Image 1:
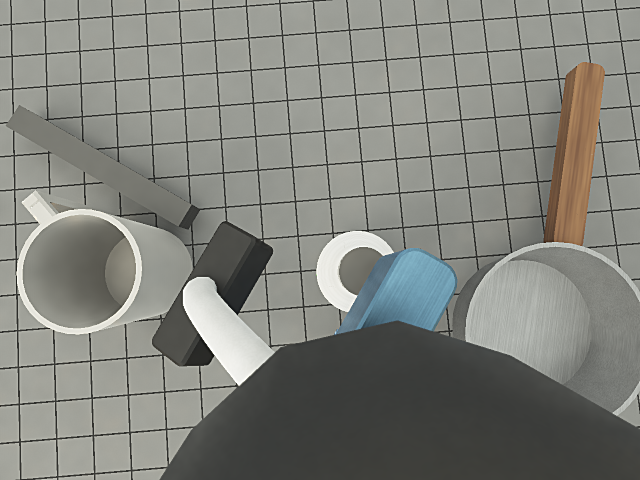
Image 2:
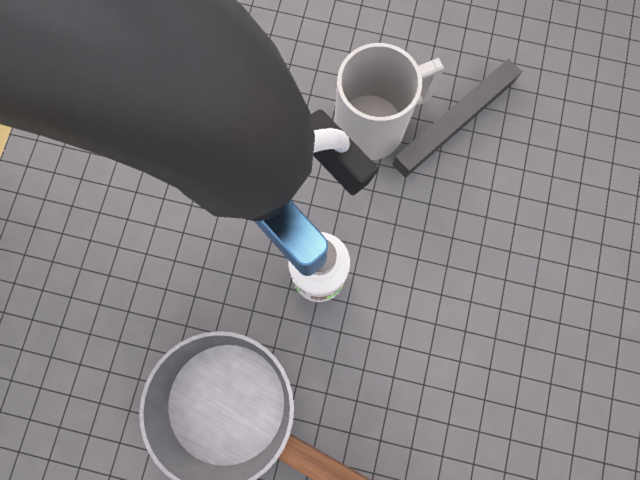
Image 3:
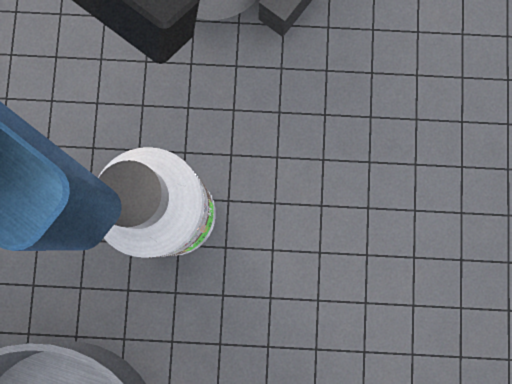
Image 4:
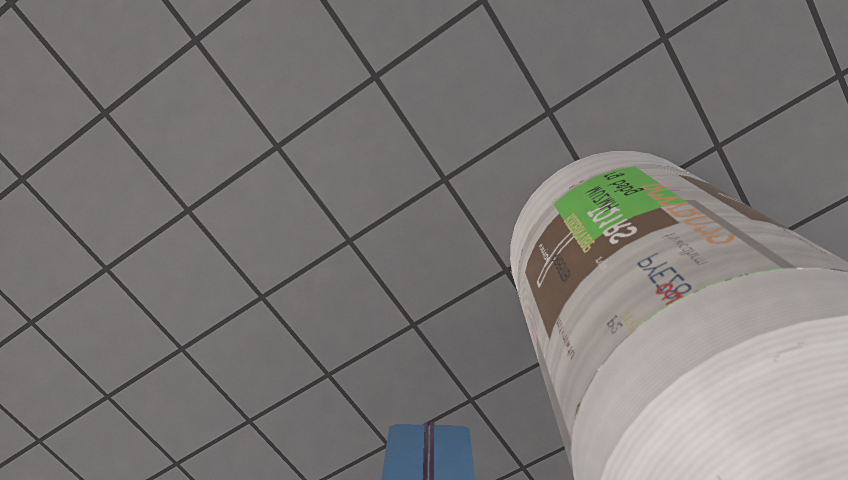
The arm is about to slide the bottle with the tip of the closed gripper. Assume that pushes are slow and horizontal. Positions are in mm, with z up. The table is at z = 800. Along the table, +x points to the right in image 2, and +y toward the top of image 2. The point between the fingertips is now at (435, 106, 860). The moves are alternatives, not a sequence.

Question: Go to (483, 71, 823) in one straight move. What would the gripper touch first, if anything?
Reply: The bottle

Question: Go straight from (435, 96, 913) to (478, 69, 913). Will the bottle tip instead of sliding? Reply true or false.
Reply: true

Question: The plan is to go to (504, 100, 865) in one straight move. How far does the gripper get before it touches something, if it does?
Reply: About 19 mm

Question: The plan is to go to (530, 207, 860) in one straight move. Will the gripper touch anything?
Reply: Yes
